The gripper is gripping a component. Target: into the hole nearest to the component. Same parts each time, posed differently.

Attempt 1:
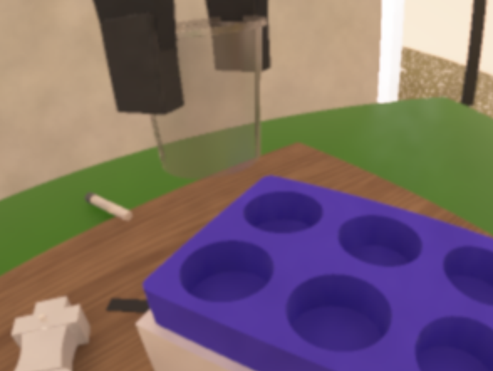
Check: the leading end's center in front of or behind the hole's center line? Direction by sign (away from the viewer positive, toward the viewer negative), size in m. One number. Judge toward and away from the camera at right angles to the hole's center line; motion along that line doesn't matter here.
0.0000

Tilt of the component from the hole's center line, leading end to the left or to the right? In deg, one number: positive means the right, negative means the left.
0
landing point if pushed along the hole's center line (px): (226, 268)
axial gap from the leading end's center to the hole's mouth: 0.0532 m

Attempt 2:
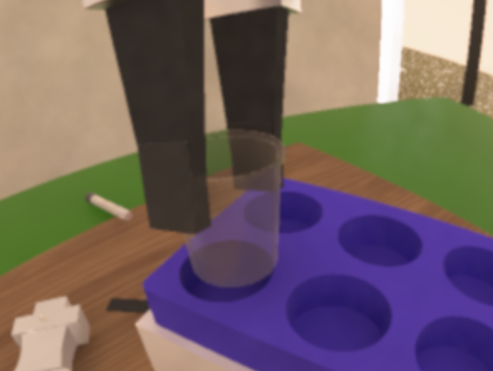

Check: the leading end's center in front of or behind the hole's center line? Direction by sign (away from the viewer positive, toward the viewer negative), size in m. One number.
-0.0036

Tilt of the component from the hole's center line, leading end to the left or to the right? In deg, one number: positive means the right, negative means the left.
0
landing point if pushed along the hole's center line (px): (236, 272)
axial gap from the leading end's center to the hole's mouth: 0.0079 m

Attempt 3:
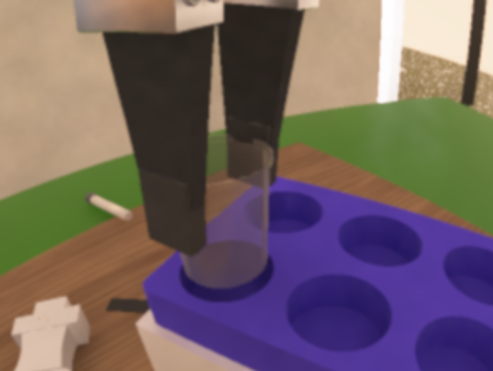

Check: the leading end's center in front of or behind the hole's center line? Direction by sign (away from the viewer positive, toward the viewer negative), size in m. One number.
0.0000

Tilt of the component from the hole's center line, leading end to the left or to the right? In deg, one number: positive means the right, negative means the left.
0
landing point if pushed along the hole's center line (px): (226, 268)
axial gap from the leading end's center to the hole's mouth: 0.0049 m

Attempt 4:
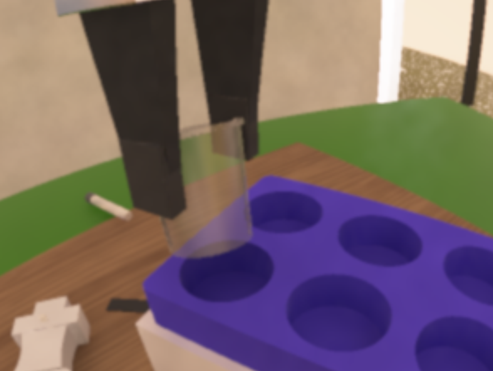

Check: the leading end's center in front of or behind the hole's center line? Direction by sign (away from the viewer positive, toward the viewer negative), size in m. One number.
0.0041

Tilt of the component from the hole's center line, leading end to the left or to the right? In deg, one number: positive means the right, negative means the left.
3
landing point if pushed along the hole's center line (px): (214, 264)
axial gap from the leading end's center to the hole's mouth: 0.0130 m

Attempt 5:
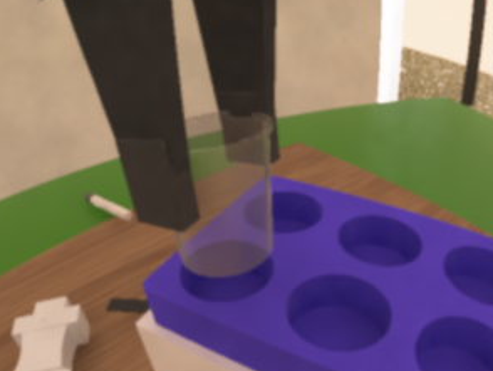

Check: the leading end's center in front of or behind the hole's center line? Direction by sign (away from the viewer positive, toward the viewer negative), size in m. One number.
-0.0107

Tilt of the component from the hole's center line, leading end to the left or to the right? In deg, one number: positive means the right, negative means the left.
2
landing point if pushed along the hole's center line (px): (231, 284)
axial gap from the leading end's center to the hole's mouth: 0.0189 m

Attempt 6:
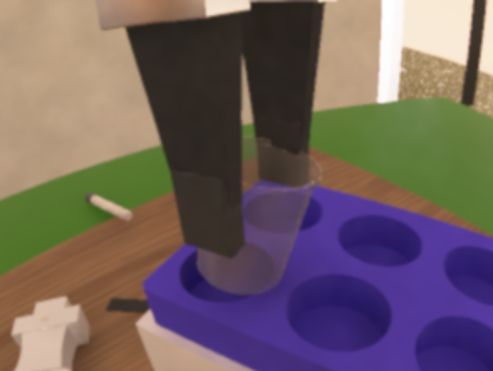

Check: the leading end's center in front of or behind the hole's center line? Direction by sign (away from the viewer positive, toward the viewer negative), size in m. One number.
-0.0063

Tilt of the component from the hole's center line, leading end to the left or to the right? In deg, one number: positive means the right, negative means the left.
-13
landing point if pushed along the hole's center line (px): (241, 276)
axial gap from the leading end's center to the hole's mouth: 0.0061 m

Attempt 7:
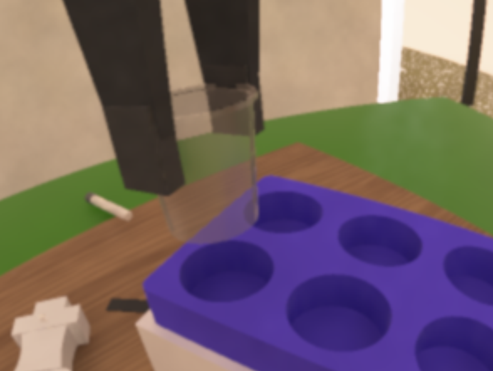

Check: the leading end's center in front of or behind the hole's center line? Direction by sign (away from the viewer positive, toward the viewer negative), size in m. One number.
-0.0011

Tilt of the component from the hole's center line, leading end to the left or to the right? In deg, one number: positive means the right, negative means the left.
2
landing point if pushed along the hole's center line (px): (220, 271)
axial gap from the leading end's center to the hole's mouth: 0.0276 m

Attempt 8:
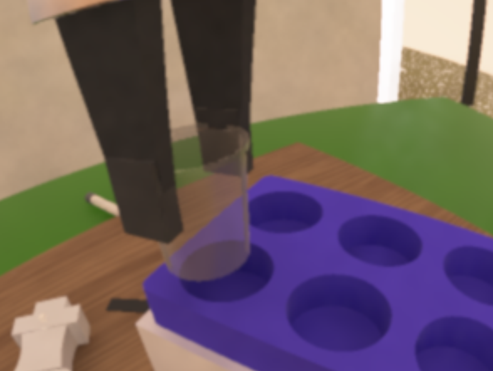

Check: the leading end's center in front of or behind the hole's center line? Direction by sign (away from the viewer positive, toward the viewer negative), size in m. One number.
-0.0015

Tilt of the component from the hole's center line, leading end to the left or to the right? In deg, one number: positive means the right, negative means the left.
2
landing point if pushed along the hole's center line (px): (210, 273)
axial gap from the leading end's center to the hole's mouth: 0.0116 m
